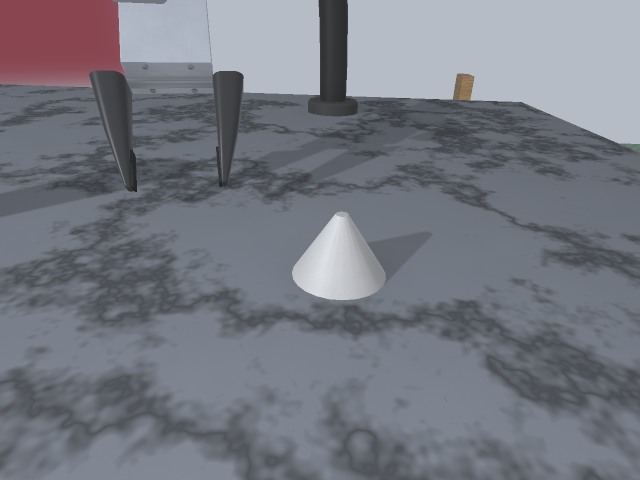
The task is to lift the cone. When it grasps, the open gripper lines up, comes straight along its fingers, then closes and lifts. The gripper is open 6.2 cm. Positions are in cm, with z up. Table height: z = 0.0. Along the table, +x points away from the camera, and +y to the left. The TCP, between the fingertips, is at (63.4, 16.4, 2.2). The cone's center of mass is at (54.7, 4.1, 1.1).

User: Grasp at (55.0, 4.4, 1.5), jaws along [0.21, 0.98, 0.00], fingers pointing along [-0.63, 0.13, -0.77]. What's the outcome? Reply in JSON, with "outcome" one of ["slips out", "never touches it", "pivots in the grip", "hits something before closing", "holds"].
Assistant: {"outcome": "slips out"}
